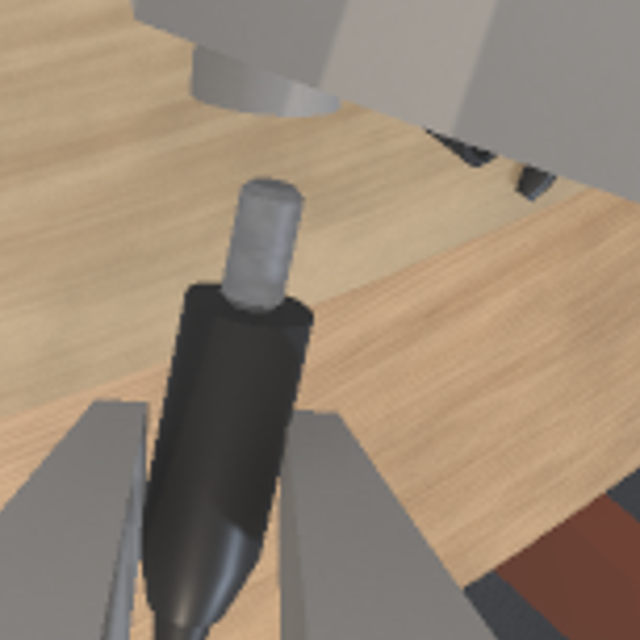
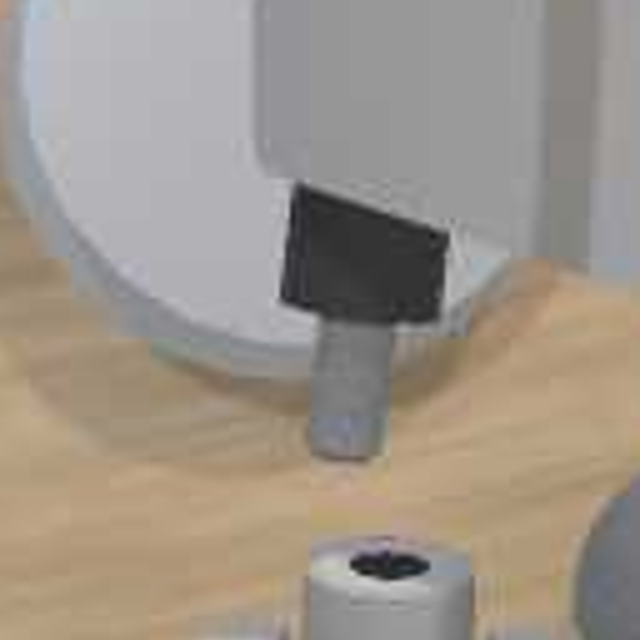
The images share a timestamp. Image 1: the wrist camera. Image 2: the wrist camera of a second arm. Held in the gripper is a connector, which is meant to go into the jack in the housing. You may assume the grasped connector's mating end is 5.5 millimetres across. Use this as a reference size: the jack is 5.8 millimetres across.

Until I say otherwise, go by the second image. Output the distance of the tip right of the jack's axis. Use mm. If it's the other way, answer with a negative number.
-3.5
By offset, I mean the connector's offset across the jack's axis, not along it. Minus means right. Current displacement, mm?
3.5 mm
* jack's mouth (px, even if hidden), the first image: (265, 99)
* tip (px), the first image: (274, 184)
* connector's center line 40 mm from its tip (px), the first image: (190, 586)
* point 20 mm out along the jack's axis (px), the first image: (243, 326)
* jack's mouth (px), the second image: (389, 565)
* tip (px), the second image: (342, 457)
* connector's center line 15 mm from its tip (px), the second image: (366, 253)
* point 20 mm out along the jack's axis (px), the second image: (396, 299)
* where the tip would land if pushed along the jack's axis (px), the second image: (340, 560)
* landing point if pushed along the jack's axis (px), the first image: (283, 93)
